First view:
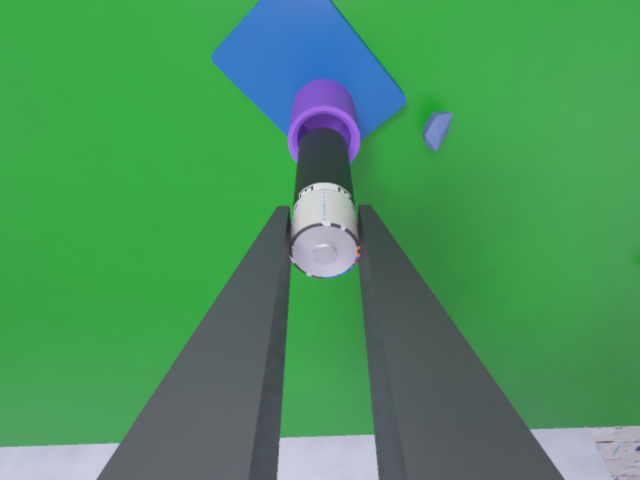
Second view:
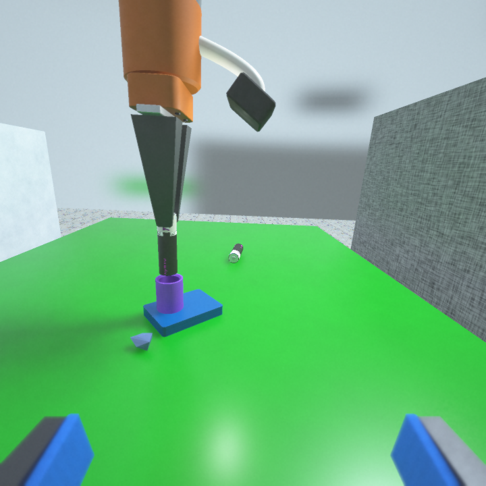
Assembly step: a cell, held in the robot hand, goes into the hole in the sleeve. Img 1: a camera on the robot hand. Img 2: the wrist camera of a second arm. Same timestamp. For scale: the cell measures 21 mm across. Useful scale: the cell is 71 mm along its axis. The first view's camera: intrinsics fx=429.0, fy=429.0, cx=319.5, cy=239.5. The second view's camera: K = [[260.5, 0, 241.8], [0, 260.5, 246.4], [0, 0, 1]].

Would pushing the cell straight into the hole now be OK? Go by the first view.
Yes. It's lined up and straight, so push it straight in.
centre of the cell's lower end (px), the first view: (323, 150)
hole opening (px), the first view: (323, 141)
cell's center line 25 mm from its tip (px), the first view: (323, 178)
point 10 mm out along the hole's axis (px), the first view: (324, 151)
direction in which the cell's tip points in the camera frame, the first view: [0.00, -0.59, 0.80]
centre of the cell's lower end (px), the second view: (168, 272)
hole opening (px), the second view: (169, 278)
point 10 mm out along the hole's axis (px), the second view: (169, 270)
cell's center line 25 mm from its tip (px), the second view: (167, 252)
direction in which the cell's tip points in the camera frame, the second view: [-0.05, 0.96, 0.29]
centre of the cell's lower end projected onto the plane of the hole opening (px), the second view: (168, 278)
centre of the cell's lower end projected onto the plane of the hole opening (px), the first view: (323, 143)
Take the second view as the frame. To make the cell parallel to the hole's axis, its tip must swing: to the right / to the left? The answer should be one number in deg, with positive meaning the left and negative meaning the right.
0
